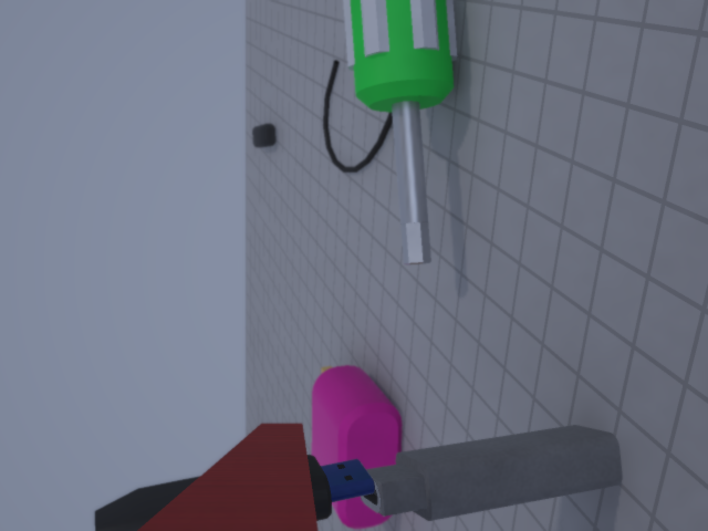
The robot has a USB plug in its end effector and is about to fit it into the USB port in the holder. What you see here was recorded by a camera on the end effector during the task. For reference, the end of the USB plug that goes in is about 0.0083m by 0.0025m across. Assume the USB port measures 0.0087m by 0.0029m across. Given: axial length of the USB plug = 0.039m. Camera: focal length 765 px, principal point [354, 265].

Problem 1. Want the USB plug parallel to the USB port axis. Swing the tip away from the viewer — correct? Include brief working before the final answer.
If it were straight, the USB plug would be seen about 73° from end-on
It's seen about 74° from end-on
Its tail end leans 74 - 73 = 1° away from the viewer, so its tip points toward the viewer
=> Yes
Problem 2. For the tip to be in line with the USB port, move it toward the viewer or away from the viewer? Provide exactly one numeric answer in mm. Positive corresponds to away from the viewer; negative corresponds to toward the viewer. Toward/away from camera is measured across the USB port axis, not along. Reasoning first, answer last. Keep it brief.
Tip at [366, 475], USB port at [369, 492]
Gap along the axis ≈ 5.1 mm
Pushed straight in, it lands at [397, 470]
Its miss has a component of 31.3 px toward the viewer
Scale that way ≈ 1.94 px/mm
Offset = 31.3 / 1.94 = 16.1 mm
=> 16.1
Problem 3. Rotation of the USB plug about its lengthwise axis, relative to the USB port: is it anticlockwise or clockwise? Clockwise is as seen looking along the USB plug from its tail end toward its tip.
Clockwise
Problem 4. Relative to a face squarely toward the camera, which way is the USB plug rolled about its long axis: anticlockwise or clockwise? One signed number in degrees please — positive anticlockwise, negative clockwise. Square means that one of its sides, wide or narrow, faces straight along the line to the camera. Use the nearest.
-30
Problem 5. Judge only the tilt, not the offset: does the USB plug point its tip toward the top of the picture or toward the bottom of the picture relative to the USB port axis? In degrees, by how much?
2° up
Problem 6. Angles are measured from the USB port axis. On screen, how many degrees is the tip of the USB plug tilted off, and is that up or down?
2°, up
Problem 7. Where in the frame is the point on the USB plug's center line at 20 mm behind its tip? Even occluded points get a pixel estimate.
[233, 503]
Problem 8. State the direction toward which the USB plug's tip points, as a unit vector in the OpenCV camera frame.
[0.95, -0.12, 0.30]
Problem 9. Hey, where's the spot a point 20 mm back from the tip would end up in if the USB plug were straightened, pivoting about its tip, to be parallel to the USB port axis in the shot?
[233, 497]
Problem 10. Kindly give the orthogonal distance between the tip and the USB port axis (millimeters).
16.4
